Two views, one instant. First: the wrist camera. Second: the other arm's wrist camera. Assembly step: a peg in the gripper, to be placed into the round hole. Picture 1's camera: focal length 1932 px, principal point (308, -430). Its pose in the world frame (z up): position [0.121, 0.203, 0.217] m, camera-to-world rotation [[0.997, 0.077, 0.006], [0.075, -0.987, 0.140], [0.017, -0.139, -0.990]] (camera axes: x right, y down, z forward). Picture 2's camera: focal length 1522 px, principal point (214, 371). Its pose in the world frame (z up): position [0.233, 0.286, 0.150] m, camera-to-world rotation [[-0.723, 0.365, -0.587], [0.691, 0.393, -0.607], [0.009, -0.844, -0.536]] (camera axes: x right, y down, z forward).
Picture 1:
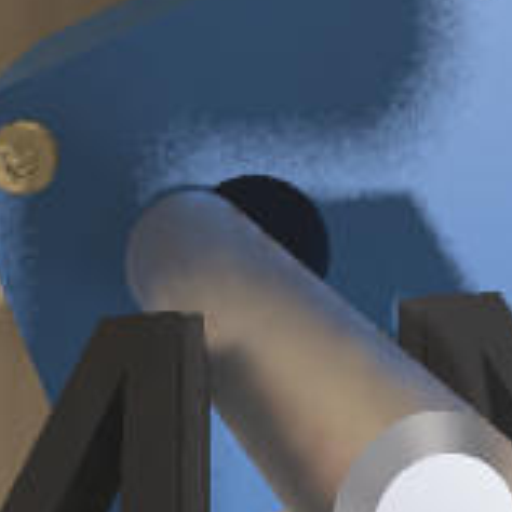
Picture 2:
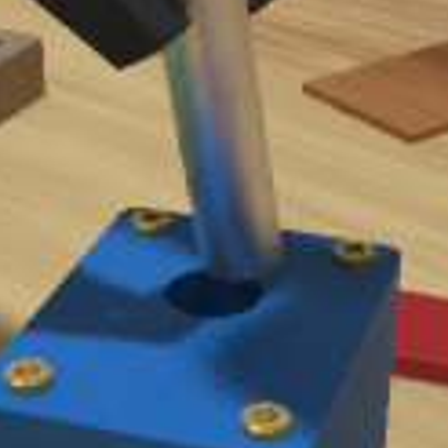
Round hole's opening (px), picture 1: (254, 252)
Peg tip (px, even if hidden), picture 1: (186, 255)
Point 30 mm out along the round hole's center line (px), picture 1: (248, 352)
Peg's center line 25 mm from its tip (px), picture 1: (258, 332)
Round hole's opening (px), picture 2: (213, 292)
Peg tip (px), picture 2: (243, 263)
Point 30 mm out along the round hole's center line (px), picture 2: (216, 55)
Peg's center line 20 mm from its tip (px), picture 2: (220, 127)
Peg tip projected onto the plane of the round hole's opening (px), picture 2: (243, 278)
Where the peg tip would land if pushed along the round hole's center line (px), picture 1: (188, 249)

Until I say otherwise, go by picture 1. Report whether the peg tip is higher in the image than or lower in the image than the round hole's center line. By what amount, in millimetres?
0.2 mm higher

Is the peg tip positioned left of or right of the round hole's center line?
Left

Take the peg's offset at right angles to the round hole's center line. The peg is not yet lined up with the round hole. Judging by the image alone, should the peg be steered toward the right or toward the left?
Toward the right

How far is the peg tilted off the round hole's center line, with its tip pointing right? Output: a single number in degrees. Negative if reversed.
-13

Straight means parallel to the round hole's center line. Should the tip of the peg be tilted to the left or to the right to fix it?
The tip should be tilted to the right.

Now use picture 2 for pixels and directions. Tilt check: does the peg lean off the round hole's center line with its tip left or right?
Right

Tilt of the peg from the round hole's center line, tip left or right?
Right
